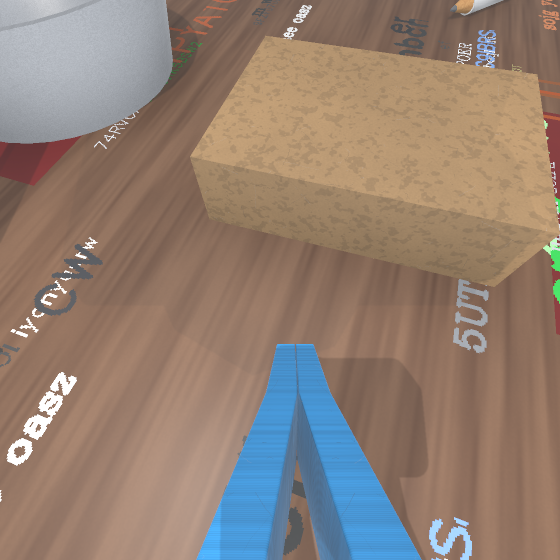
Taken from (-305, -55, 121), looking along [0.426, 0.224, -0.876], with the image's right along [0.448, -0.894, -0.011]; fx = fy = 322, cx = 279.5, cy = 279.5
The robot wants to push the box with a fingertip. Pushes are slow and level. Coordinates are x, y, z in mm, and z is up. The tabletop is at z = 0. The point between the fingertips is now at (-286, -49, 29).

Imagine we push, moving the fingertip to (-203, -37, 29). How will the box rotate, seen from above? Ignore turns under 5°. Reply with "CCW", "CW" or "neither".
neither

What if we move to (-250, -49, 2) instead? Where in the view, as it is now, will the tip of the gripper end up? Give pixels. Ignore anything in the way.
(330, 310)

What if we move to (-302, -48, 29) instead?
(264, 431)

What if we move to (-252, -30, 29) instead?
(289, 259)

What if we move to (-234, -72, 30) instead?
(425, 262)

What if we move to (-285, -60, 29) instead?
(332, 393)
